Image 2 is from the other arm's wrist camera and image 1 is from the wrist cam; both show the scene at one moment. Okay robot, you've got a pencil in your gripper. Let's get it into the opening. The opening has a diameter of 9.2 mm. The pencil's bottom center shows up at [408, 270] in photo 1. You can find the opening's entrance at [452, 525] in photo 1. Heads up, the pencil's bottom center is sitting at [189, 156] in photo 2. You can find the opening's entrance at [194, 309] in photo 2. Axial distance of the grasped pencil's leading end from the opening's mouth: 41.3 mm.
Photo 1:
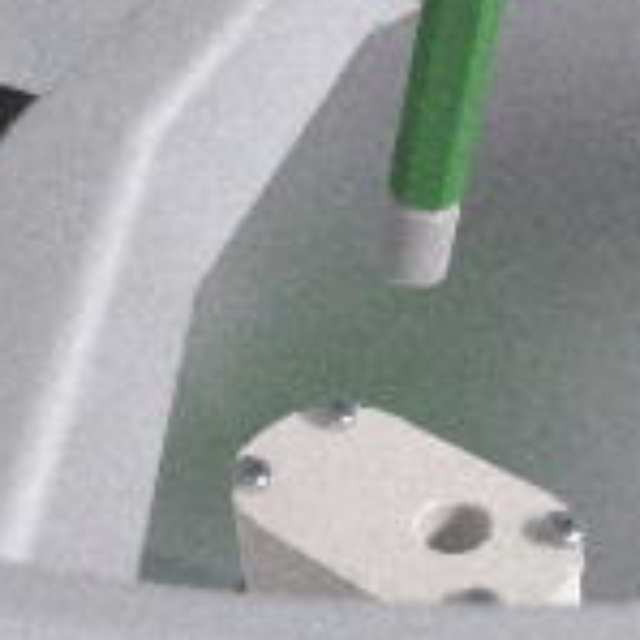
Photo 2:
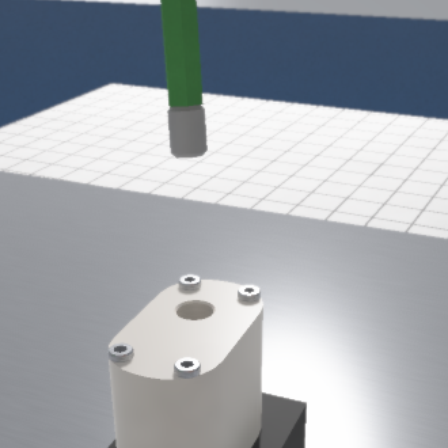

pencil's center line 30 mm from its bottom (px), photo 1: [455, 41]
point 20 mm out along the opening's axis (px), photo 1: [451, 415]
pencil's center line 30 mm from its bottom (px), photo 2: [179, 11]
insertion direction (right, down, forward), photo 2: [0.03, 0.88, 0.47]
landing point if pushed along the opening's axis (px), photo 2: [194, 319]
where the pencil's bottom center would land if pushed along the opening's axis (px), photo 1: [416, 518]
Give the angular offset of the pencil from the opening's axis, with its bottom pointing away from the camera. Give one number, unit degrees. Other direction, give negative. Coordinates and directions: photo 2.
-10
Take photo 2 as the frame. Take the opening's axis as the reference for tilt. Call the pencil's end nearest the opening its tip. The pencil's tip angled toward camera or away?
toward
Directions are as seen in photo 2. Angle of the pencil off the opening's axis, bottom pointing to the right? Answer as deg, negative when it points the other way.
2
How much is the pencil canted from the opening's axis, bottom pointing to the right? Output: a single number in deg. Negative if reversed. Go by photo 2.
2
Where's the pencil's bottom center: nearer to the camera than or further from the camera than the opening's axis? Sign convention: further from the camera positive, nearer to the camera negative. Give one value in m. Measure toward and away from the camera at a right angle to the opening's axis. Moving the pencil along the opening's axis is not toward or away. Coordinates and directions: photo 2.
-0.0047
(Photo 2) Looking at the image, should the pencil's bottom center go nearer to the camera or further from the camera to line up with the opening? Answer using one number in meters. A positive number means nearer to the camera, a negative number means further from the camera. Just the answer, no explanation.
-0.0047
